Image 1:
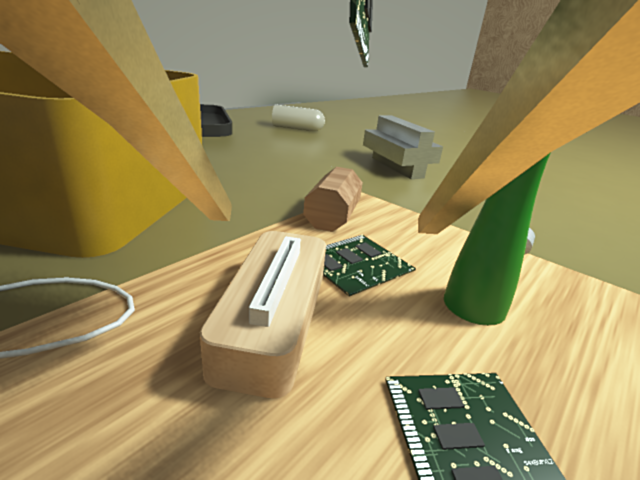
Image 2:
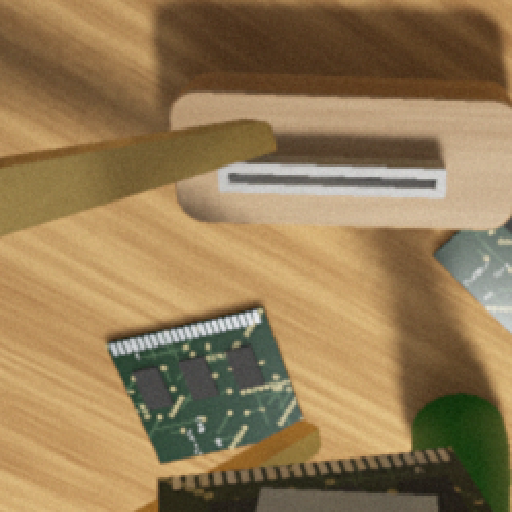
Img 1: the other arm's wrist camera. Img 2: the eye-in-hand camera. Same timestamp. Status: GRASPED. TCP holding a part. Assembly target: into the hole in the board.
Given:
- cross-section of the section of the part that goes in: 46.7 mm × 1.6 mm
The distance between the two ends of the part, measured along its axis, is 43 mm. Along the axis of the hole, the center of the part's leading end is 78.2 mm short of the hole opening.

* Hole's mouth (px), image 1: (278, 268)
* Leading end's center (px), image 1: (360, 49)
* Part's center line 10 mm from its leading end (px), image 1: (361, 11)
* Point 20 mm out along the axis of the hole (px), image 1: (280, 221)
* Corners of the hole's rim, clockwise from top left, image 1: (289, 239), (294, 240), (264, 305), (258, 304)
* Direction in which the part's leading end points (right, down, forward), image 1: [-0.02, 0.98, 0.22]
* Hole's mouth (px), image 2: (332, 181)
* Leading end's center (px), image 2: (311, 465)
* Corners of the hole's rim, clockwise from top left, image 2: (228, 173), (436, 179), (435, 188), (228, 182)
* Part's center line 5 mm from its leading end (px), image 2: (317, 482)
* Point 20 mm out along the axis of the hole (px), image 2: (326, 211)
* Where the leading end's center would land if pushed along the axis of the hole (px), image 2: (338, 266)
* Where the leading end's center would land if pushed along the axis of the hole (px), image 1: (333, 274)
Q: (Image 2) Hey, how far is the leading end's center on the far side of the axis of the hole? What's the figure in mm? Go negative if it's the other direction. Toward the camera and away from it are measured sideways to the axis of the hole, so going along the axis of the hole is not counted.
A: +20.8
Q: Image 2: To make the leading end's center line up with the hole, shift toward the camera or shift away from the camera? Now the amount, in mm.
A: 20.8 mm toward
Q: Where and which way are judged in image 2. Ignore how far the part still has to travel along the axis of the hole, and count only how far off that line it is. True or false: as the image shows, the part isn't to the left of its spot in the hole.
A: True
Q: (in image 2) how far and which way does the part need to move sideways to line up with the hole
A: 4.5 mm left
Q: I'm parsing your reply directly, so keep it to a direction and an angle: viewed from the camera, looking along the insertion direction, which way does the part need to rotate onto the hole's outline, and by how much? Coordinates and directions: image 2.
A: counterclockwise 2°
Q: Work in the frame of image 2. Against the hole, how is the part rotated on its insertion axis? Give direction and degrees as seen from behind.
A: Clockwise 2°
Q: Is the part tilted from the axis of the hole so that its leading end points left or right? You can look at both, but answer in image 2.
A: Left
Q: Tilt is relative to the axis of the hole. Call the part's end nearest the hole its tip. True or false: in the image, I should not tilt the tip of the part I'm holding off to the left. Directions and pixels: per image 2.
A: True
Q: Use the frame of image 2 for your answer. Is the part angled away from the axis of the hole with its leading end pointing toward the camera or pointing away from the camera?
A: Away
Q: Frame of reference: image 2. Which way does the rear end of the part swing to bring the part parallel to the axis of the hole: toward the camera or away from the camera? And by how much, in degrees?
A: 8° away
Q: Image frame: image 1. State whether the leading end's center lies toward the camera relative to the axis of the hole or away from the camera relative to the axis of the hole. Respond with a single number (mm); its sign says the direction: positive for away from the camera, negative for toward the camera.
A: -1.8
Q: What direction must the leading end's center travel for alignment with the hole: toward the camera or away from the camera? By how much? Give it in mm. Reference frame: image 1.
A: 1.8 mm away
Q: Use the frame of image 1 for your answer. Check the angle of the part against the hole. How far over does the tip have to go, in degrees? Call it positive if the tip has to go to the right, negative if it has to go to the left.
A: -4°
